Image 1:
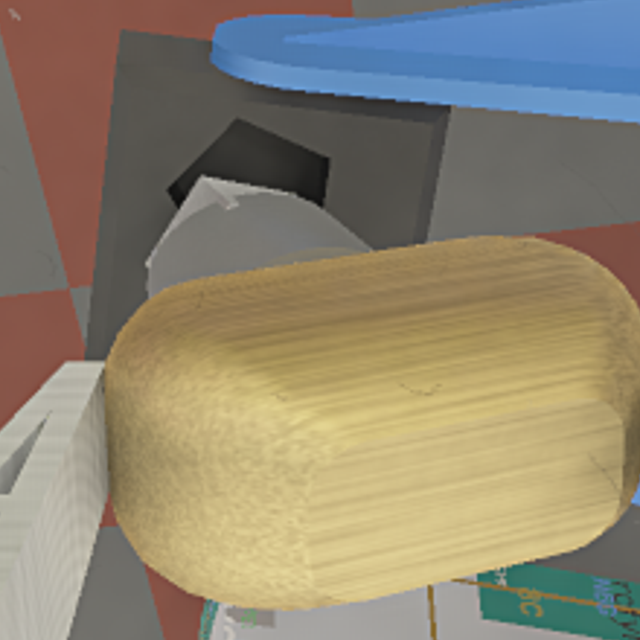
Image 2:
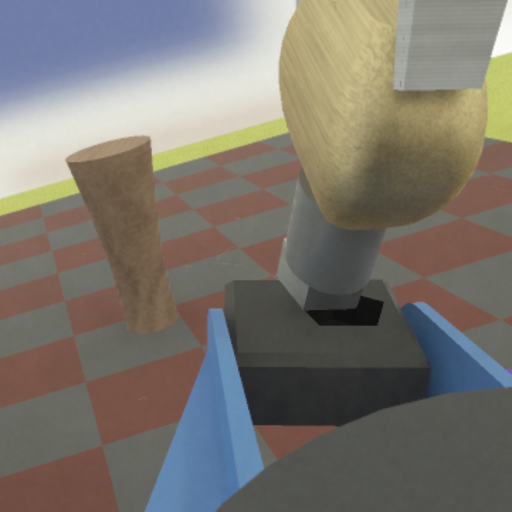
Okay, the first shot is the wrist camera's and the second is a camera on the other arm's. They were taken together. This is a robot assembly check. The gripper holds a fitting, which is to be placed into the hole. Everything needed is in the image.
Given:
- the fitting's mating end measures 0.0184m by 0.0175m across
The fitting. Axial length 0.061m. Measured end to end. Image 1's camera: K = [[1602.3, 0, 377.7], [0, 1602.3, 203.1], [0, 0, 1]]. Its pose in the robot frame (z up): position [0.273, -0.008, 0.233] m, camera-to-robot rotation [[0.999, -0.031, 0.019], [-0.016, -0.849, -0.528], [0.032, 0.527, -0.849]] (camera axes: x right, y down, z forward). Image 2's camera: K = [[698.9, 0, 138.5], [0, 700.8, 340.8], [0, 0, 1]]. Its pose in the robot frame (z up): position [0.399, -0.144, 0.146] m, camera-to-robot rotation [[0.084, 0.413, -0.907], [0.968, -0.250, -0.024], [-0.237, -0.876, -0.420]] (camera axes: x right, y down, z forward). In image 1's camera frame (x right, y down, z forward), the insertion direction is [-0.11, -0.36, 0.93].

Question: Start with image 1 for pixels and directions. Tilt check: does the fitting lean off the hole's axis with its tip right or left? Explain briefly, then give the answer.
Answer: Tip at (227, 248)
50 mm back along its center line: (415, 440)
If it were straight, that would be at (241, 484)
The difference has a component of 177.6 px right
At about 11.99 px/mm, that's 177.6 / 11.99 = 14.8 mm
Its tail end leans asin(14.8 / 50) = 17° that way, so its tip points left
Final answer: left

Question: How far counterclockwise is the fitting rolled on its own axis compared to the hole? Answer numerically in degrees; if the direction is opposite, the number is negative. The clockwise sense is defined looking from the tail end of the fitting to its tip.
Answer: 9

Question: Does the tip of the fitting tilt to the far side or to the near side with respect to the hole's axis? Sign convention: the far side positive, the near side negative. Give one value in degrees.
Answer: 1

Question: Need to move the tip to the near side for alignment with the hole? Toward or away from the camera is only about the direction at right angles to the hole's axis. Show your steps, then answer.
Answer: Image 1: tip at (227, 248), hole at (253, 199)
Image 2: tip at (320, 285), hole at (342, 308)
Let g be the gap along the axis, d the offset away from image 1's camera, and s the offset to the right in image 1
s ≈ -3.4 mm
In image 1 it looks 5.2 mm out along the axis: 0.36 g + 0.93 d + 0.02 s = 5.2
In image 2 it looks 4.4 mm out along the axis: 0.89 g - 0.18 d - 0.41 s = 4.4
Solving: g = 4.2 mm, d = 4.0 mm
Final answer: yes
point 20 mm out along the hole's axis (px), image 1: (261, 270)
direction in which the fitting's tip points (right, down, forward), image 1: [-0.40, -0.30, 0.87]
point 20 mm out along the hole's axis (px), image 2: (351, 219)
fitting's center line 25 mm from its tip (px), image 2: (346, 188)
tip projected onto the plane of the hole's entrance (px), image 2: (318, 303)
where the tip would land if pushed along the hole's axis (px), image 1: (226, 234)
